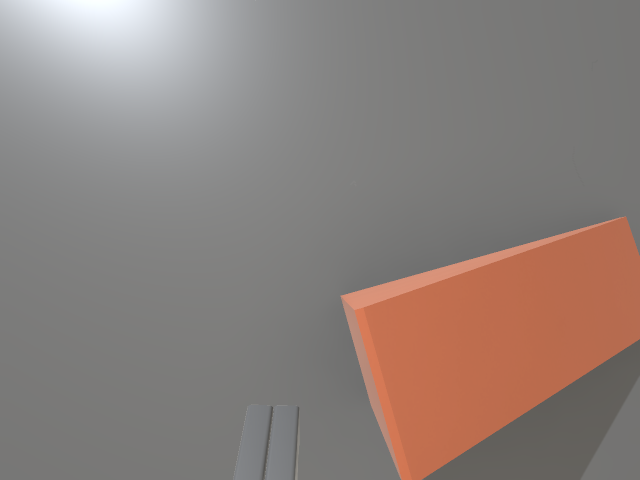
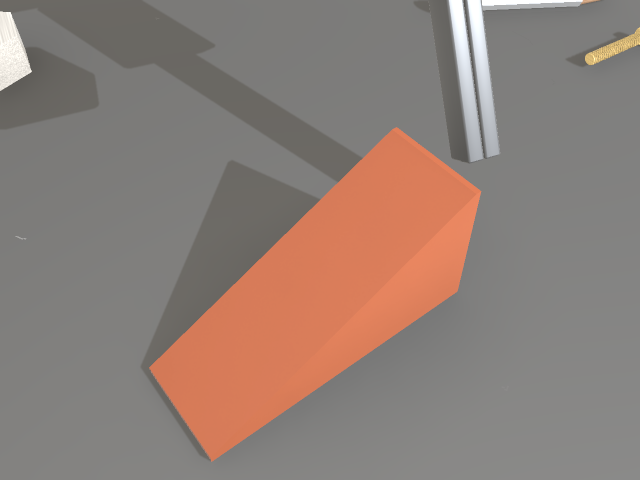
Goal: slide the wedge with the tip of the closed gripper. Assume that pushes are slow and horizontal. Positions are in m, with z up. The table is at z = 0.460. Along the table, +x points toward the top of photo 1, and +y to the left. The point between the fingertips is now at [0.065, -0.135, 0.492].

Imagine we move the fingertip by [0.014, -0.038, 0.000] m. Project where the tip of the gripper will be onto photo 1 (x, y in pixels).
[423, 365]

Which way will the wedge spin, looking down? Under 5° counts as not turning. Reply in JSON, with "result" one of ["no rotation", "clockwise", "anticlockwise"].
{"result": "no rotation"}

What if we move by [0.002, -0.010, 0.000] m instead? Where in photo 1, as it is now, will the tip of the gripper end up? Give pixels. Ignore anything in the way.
[315, 414]

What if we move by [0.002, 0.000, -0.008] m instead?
[277, 402]

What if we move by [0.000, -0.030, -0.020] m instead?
[378, 395]

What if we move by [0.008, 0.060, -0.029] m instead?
[98, 361]
